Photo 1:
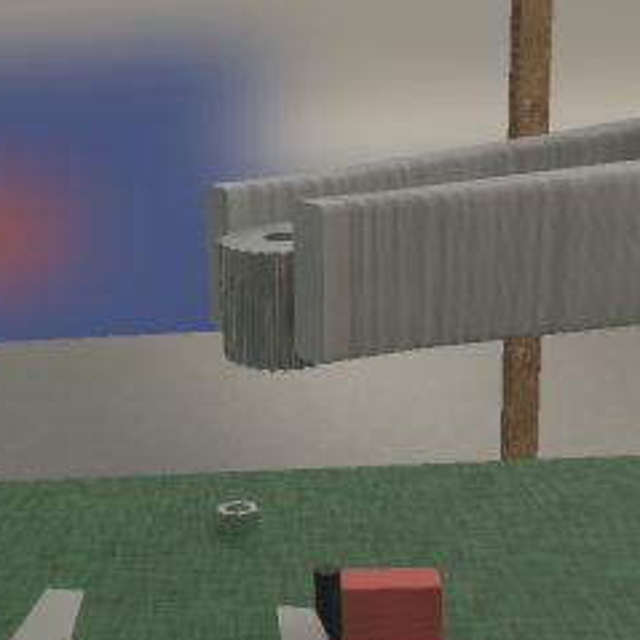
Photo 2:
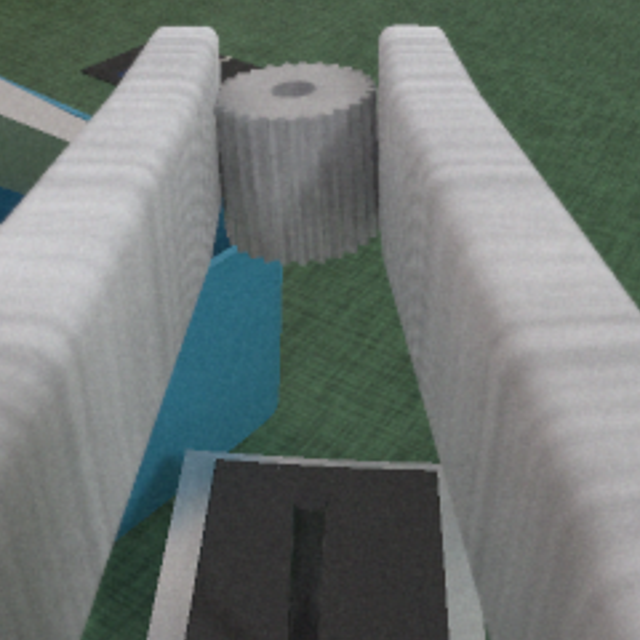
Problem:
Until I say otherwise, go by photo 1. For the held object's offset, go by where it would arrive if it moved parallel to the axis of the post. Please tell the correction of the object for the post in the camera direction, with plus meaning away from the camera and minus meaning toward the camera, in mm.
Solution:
+6.7 mm

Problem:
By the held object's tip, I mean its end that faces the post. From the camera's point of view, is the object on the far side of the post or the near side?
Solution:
The near side

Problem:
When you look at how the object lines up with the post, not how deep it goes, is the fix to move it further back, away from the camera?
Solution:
Yes

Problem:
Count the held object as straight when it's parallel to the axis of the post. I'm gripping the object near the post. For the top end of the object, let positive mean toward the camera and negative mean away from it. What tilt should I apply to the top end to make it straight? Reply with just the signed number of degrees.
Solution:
-7

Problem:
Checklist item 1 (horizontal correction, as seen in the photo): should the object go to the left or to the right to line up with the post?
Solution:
Right

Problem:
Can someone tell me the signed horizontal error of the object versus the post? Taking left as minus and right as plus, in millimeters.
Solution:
-6.2 mm
